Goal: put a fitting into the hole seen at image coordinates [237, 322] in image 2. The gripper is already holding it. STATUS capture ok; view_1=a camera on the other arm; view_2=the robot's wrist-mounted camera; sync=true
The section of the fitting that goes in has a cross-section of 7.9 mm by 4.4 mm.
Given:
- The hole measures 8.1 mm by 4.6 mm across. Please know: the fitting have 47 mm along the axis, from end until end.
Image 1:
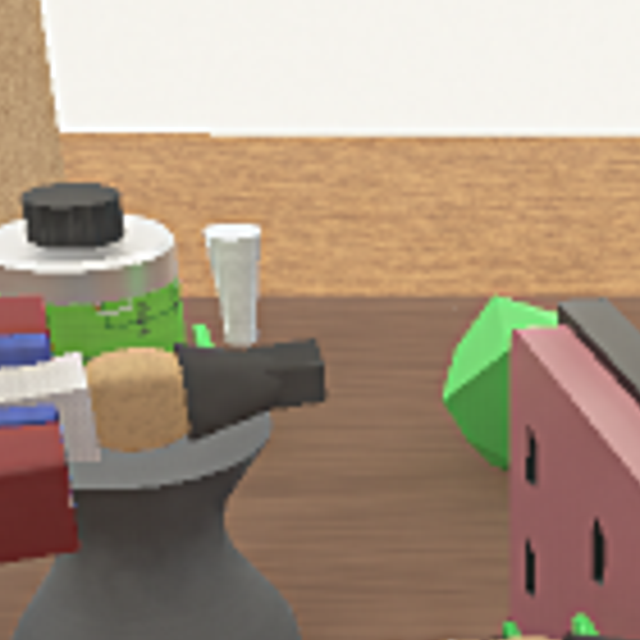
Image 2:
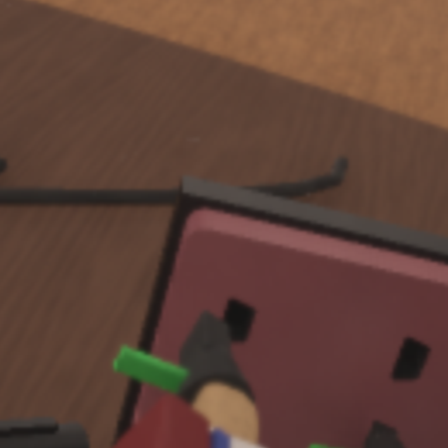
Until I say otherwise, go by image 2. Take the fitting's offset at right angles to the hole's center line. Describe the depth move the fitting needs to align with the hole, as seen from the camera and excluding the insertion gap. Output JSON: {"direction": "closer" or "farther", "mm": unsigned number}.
{"direction": "farther", "mm": 12}

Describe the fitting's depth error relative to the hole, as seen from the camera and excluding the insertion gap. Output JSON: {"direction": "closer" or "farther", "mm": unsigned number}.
{"direction": "closer", "mm": 12}

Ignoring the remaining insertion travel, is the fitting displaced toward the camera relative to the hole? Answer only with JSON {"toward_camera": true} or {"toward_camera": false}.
{"toward_camera": true}

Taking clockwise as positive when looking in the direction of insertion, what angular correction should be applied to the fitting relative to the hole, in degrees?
-13°

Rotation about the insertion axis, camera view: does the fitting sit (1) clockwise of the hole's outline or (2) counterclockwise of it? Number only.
1

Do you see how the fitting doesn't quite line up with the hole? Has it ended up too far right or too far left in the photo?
It's ended up too far left.

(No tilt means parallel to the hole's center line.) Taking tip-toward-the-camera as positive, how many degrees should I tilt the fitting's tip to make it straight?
-3 degrees

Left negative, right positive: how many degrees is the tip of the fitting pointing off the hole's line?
-3°
